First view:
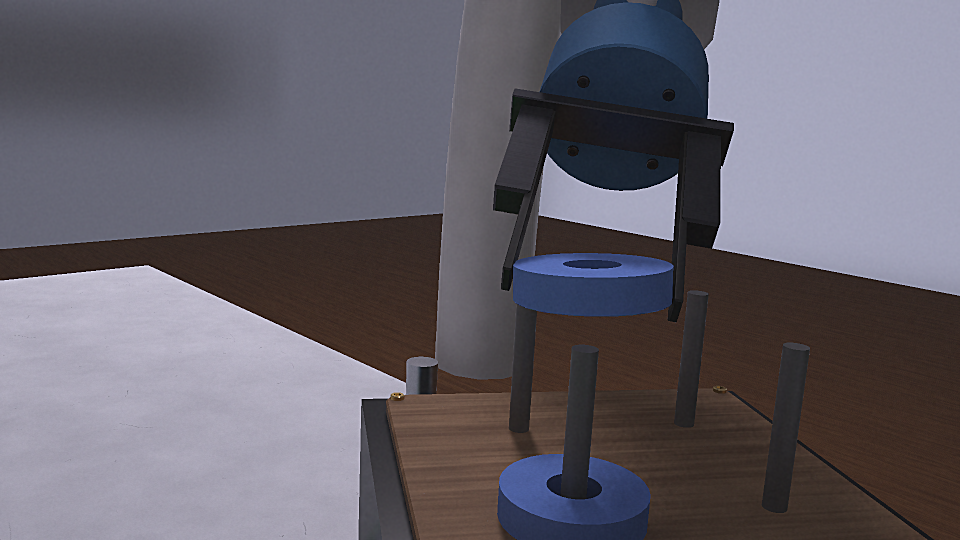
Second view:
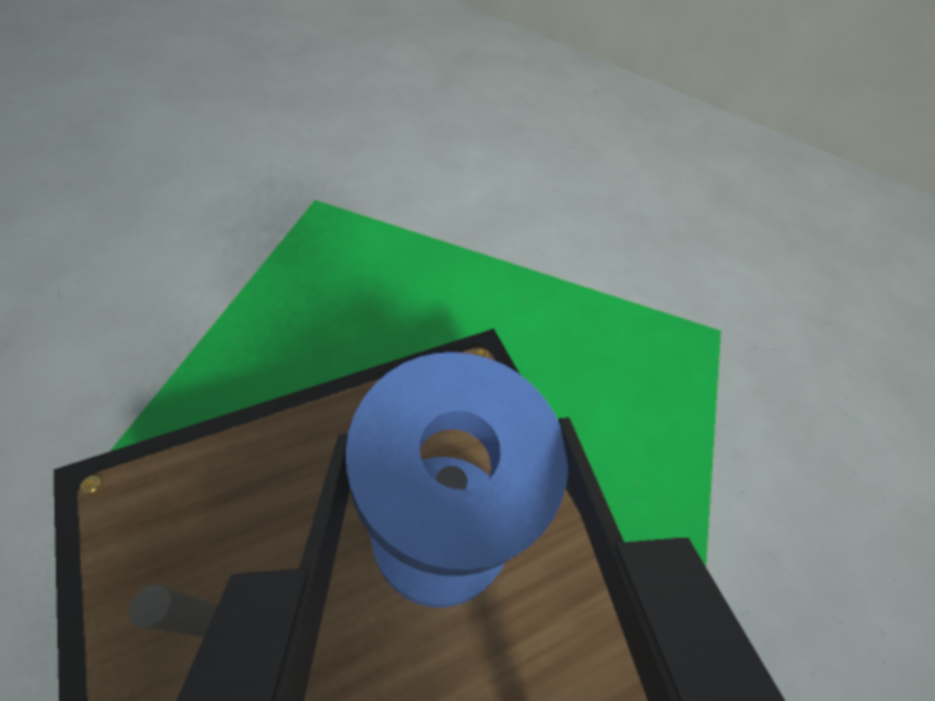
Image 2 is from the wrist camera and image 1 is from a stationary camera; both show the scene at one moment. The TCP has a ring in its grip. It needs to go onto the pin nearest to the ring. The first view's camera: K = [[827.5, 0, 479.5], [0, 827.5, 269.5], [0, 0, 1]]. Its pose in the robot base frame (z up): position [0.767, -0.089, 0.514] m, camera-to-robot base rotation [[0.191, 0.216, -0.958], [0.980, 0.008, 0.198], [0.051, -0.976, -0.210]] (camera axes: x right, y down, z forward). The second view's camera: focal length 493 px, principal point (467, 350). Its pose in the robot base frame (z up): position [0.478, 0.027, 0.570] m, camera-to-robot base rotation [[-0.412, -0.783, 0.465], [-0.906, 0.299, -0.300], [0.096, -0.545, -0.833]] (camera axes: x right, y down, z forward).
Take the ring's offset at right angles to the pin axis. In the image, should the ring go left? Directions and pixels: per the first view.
Yes
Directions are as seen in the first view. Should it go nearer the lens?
Yes
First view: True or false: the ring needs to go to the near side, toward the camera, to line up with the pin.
True
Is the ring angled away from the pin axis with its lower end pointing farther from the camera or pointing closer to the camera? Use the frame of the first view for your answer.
closer
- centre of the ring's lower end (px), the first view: (591, 299)
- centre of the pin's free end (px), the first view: (585, 348)
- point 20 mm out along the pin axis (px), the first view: (590, 290)
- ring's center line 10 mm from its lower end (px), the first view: (592, 269)
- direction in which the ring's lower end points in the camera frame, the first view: [0.01, 0.99, 0.16]
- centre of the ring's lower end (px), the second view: (453, 464)
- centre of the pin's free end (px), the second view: (451, 480)
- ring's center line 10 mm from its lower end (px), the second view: (459, 451)
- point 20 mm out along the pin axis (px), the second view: (457, 454)
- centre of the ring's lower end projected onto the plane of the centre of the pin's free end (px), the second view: (449, 485)
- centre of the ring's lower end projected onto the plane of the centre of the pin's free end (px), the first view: (587, 347)
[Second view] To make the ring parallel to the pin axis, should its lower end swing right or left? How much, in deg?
right, 4°
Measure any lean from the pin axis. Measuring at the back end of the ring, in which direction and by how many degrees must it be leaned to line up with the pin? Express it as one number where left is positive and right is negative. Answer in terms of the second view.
+4°
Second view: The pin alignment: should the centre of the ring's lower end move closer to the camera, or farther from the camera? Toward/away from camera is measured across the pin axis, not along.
farther
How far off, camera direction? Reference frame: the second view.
1.4 mm too close to the camera.
